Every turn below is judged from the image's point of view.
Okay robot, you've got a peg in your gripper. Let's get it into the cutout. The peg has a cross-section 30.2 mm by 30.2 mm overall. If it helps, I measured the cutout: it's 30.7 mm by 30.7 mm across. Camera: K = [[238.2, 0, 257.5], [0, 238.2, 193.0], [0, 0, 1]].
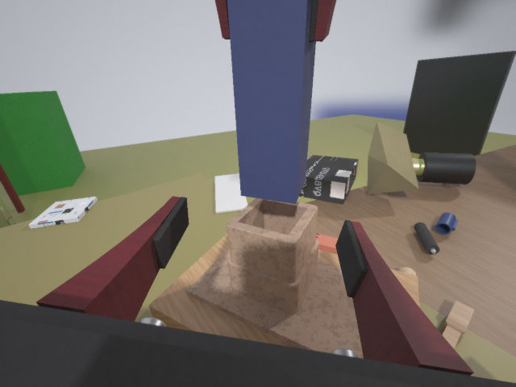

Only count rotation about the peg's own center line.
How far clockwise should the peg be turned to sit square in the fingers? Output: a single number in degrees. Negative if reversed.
0.1
